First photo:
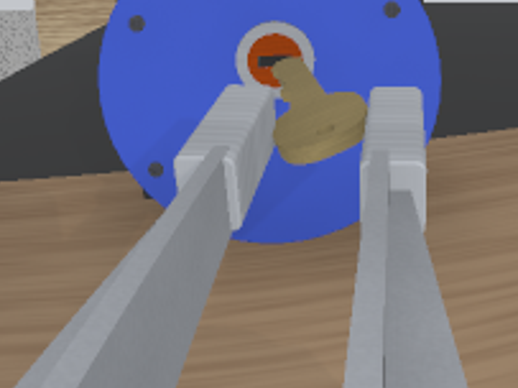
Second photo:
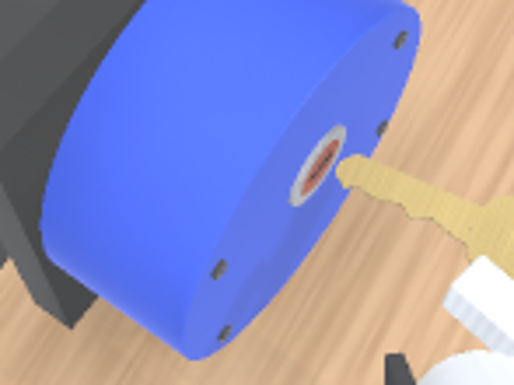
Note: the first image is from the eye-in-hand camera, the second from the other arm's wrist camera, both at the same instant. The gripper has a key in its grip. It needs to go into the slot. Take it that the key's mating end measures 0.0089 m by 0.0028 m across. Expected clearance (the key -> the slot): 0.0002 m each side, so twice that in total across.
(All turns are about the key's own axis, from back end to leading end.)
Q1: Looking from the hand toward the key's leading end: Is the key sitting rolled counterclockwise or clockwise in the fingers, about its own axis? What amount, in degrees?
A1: counterclockwise, 17.7°
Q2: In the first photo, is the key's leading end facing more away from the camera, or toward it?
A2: away
